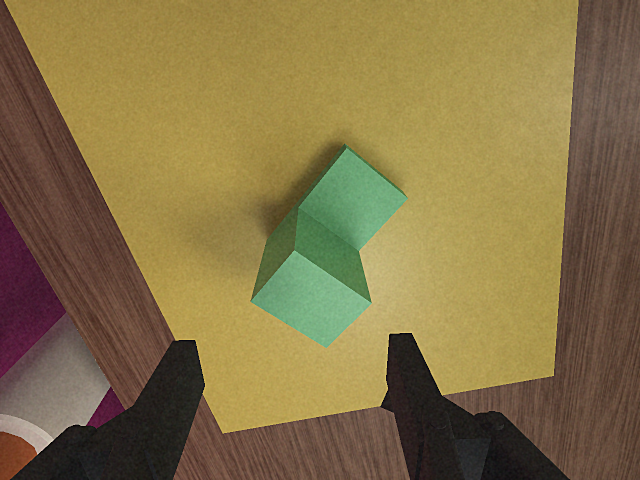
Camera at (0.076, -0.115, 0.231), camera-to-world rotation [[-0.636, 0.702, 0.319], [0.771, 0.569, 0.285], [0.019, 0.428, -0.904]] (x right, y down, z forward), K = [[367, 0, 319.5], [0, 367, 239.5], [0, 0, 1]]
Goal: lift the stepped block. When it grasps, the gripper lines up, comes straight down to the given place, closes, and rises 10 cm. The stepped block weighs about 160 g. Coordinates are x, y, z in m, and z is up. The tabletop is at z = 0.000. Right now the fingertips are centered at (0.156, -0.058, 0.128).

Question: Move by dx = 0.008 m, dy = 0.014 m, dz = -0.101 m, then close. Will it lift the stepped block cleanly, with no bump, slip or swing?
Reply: Yes.

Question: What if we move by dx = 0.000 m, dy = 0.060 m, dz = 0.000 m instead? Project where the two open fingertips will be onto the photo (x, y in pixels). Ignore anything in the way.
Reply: (325, 432) and (491, 426)

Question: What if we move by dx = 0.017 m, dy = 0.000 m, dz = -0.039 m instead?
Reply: (204, 325) and (348, 321)

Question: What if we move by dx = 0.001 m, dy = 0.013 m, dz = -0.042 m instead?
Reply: (246, 314) and (389, 310)

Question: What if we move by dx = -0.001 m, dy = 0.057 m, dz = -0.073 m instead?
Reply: (319, 317) and (435, 313)
